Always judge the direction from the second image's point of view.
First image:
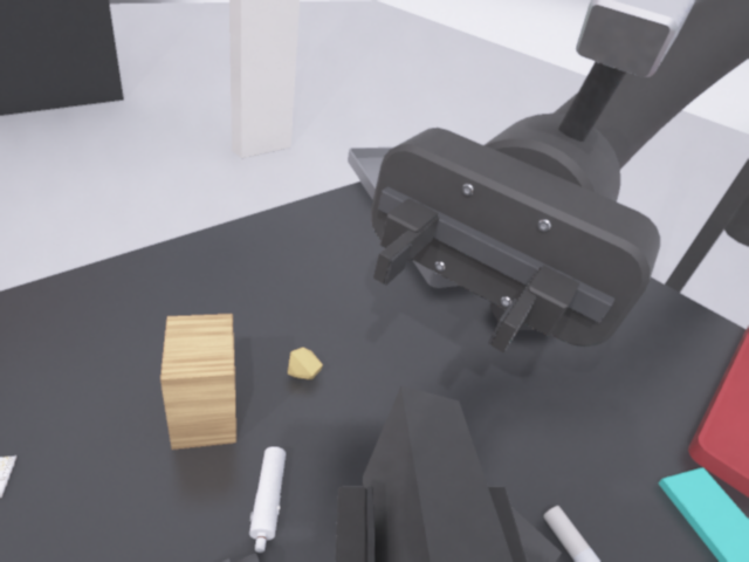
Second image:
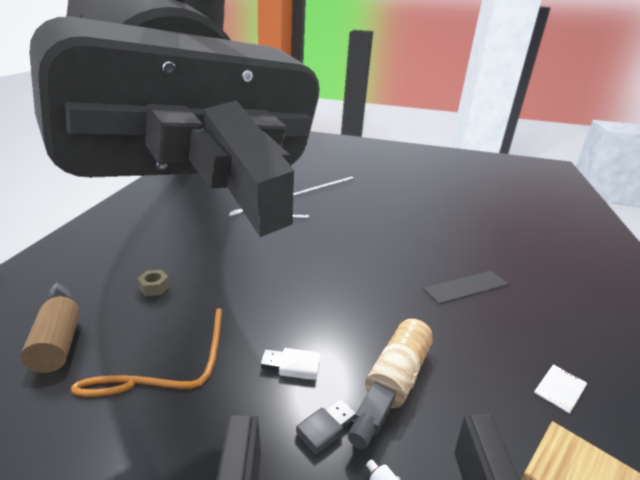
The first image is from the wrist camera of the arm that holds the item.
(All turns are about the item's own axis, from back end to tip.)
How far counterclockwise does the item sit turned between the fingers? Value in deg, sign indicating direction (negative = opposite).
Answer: 18
